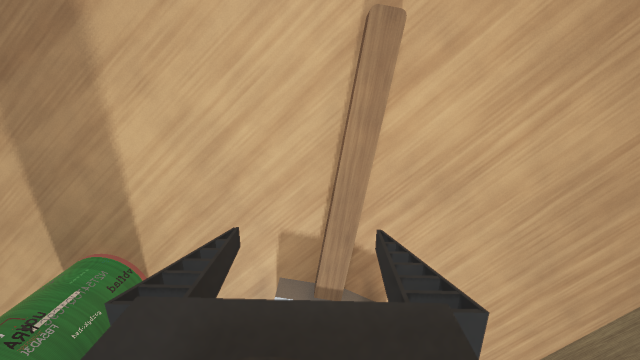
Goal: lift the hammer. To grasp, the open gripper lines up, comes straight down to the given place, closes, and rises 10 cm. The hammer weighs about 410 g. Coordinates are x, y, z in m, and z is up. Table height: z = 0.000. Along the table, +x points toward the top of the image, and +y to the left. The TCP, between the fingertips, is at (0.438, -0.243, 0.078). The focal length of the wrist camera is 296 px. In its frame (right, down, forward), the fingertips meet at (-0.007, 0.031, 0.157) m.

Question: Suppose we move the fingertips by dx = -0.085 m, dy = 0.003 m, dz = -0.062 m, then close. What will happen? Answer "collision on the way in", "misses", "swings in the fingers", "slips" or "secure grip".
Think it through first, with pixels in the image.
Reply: Open fingertips: (266, 291) and (354, 293)
Their height above the table: 0.016 m
Way in: clear.
The fingers overlap it by 0.009 m from their tips.
Width at the pads: 0.055 m
Once gripped, the pads press on it about 10° from head-on.
Weight: about 410 g
Center of mass: (324, 290), 0.013 m horizontally from the middle of where it's gripped
The pads can hold that.
Answer: secure grip
